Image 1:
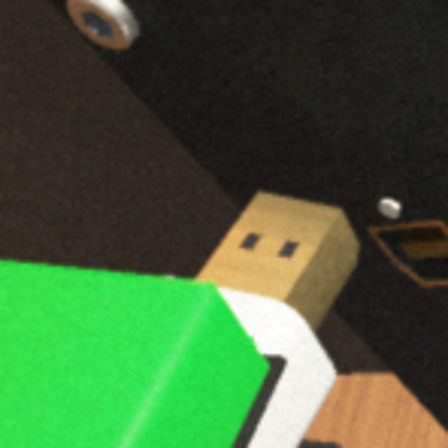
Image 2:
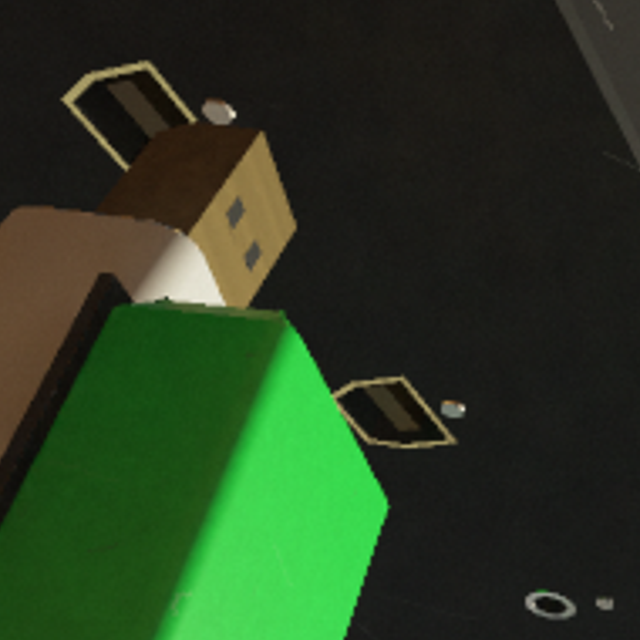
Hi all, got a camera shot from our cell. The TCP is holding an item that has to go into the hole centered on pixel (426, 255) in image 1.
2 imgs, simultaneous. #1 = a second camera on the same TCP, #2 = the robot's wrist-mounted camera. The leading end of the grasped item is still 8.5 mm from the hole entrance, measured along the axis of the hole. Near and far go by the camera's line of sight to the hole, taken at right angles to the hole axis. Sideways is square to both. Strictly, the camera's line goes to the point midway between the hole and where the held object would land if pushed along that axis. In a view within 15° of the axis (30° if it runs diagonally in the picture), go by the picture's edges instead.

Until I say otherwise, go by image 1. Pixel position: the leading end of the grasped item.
x=316, y=227

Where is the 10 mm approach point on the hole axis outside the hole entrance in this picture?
x=389, y=325

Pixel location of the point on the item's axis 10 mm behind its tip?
x=262, y=310

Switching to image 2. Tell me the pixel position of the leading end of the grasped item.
x=227, y=171

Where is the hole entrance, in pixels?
x=143, y=125

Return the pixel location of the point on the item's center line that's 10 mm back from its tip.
x=155, y=272

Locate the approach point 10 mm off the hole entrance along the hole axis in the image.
x=80, y=219

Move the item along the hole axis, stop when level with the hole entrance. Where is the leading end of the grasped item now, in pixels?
x=275, y=91

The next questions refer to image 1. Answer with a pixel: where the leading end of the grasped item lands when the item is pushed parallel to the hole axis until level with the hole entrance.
x=355, y=167

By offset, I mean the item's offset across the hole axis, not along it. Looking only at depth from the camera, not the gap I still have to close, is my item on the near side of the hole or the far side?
It's on the near side.

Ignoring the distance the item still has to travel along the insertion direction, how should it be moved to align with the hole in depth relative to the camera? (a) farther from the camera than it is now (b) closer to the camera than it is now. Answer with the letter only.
a

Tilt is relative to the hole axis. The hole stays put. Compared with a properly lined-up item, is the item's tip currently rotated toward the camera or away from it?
The tip is rotated 3.1° toward the camera.

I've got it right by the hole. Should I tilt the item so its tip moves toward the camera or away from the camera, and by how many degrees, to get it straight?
Tip away from the camera, 3.1°

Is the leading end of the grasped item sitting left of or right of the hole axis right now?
Left

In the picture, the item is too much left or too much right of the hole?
Too much left

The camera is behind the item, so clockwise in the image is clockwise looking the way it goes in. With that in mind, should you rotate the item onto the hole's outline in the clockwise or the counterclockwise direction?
Rotate it in the counterclockwise direction.

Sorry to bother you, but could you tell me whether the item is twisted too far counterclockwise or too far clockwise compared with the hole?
Clockwise

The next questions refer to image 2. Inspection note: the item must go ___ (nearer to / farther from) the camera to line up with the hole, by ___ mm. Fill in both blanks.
Farther from, 10.3 mm

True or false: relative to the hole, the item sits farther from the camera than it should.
False
